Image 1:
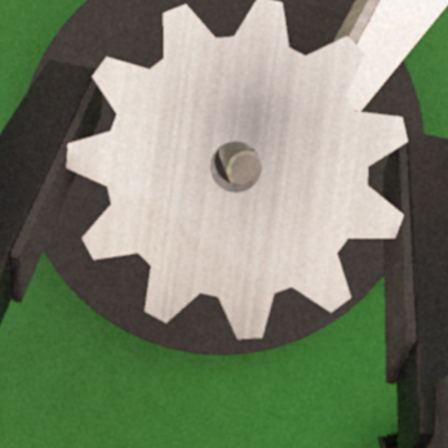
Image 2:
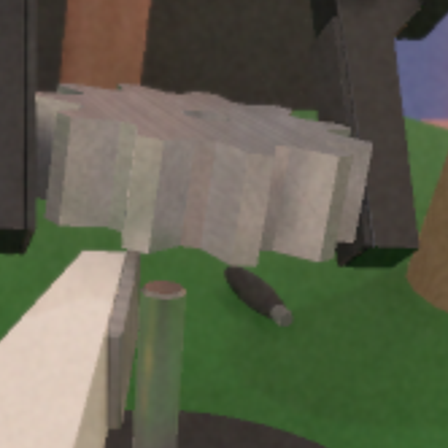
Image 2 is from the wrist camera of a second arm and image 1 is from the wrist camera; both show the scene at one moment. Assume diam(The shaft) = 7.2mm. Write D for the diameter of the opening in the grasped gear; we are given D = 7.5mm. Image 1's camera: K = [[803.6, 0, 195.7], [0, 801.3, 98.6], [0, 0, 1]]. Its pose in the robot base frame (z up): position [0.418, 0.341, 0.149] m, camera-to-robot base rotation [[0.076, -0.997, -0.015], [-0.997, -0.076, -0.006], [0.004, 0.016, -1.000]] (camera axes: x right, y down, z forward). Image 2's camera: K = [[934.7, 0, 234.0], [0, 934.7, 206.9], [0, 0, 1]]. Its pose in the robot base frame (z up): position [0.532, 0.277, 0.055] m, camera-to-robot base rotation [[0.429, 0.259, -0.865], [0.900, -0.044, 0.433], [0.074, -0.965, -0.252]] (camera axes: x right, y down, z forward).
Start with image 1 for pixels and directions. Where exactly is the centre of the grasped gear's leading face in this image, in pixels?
[237, 161]
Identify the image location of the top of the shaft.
[247, 171]
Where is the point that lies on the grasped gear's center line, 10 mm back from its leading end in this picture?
[236, 165]
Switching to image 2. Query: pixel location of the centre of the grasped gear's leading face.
[191, 210]
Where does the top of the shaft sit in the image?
[163, 287]
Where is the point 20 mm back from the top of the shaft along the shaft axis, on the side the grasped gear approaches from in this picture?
[171, 162]
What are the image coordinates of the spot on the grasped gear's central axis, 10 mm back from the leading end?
[201, 146]
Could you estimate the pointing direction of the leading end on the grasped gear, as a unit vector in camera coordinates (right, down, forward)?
[-0.16, 0.96, 0.25]
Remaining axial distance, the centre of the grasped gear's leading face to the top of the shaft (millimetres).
13.1 mm
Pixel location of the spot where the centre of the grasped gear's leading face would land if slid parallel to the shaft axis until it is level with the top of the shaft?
[186, 291]
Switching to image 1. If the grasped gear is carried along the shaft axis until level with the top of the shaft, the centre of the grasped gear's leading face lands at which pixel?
[233, 154]
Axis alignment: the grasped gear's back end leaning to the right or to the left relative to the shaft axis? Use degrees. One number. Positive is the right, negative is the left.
-4.2
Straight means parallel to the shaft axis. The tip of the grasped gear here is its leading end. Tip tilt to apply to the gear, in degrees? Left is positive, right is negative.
+4.2°
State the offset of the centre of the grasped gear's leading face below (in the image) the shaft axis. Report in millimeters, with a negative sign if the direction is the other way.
-3.0
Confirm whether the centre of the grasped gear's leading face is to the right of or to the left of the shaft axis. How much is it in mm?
Left, 2.5 mm
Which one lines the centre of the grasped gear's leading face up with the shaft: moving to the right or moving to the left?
Right
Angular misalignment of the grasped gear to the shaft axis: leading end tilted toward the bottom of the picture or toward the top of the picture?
Down
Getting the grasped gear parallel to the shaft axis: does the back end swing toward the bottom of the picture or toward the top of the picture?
Down
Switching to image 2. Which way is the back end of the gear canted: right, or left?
It's canted right.
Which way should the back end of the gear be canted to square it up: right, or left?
It should be canted left.
